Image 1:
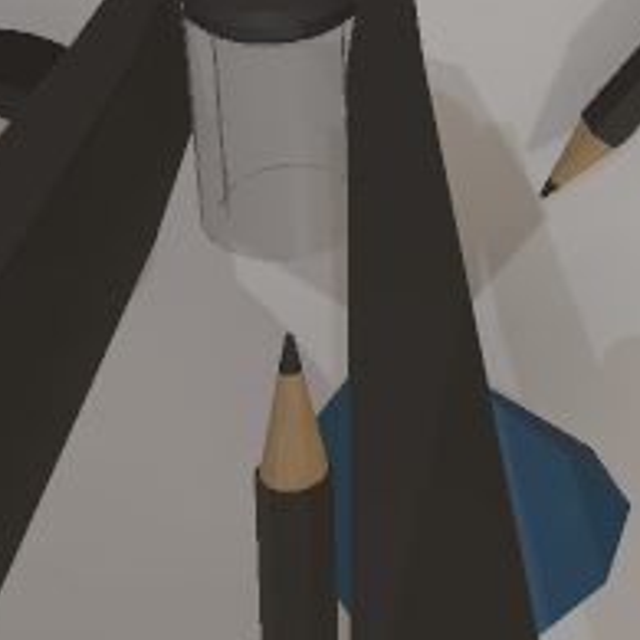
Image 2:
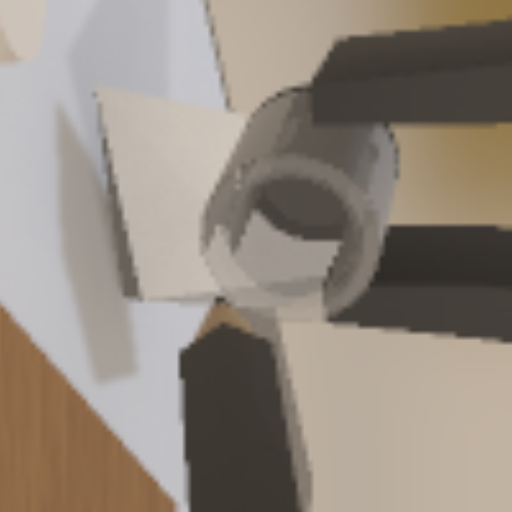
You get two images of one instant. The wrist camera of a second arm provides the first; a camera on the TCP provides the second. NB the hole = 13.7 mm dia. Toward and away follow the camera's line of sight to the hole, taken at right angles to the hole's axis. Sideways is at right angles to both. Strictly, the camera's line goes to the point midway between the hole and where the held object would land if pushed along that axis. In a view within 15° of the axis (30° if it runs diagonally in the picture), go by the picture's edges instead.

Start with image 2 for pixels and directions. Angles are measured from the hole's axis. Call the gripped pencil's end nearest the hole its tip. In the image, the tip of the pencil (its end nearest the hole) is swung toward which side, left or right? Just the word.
left

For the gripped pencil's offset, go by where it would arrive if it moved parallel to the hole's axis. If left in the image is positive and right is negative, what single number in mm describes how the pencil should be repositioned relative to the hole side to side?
-4.4 mm

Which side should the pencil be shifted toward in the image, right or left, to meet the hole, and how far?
Right, 4.4 mm

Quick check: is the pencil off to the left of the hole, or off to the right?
It's off to the left.
